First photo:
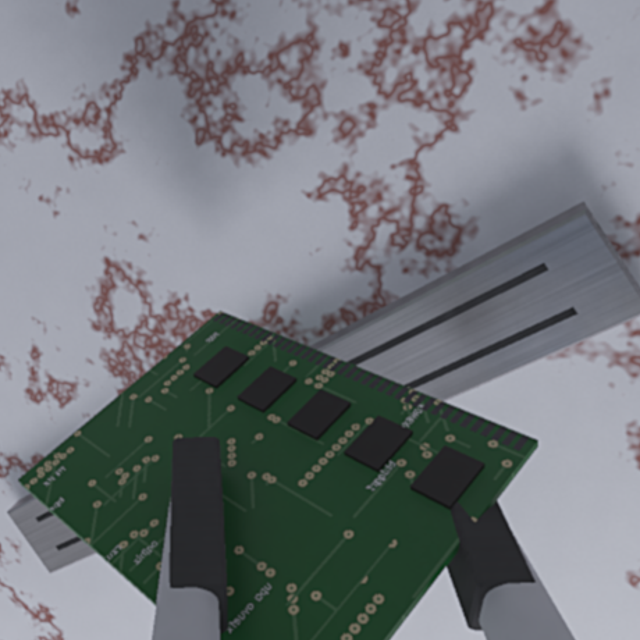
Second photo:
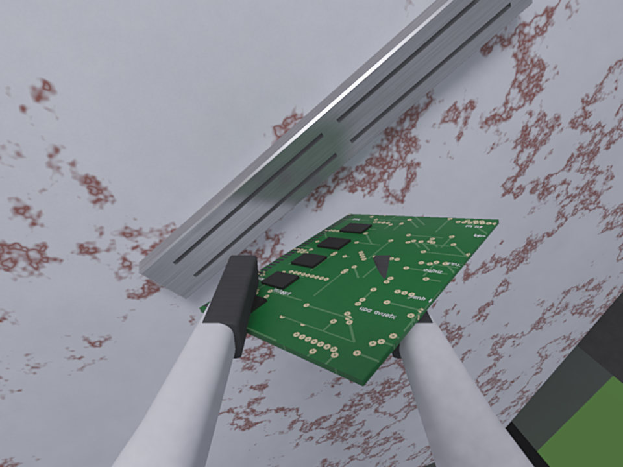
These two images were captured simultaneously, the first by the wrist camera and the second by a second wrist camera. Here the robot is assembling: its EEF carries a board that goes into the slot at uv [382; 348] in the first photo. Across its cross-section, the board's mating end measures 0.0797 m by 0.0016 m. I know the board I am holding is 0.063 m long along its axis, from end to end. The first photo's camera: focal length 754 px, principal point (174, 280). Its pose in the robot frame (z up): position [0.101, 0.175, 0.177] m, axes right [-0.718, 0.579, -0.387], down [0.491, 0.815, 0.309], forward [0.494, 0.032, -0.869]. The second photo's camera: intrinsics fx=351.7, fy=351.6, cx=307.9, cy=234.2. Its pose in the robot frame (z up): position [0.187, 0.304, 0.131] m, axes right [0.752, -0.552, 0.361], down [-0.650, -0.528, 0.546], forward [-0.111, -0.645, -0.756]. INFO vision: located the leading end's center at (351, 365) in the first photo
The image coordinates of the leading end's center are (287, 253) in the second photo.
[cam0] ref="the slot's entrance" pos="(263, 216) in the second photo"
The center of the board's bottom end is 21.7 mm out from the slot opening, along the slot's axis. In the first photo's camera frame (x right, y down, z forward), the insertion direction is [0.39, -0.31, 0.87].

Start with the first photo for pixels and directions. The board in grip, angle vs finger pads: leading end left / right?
Right
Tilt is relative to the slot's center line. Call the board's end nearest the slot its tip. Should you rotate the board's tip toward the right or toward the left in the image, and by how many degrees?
Toward the left, 18.1°
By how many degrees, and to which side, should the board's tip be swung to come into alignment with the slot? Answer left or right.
18.1 degrees, left
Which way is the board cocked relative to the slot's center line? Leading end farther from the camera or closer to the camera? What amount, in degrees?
29.6° closer
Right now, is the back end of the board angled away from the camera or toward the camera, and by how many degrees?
Away from the camera, 29.6 degrees
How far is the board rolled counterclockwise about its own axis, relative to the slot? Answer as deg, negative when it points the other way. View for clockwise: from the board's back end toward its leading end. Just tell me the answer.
-32.1
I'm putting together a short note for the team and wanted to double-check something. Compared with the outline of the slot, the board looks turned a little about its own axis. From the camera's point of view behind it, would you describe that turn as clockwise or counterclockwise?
Clockwise
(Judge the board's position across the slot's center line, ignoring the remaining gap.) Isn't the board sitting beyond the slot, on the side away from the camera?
No
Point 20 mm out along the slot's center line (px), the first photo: (368, 384)
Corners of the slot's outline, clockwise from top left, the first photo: (252, 408), (537, 266), (542, 273), (256, 414)
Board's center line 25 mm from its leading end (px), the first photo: (274, 442)
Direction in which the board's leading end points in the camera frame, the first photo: [0.71, -0.55, 0.44]
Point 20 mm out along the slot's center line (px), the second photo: (277, 243)
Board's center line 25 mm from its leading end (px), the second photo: (337, 262)
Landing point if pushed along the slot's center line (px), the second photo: (272, 224)
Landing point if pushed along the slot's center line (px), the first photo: (368, 328)
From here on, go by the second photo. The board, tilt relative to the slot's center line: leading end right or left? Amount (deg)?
32.1° left
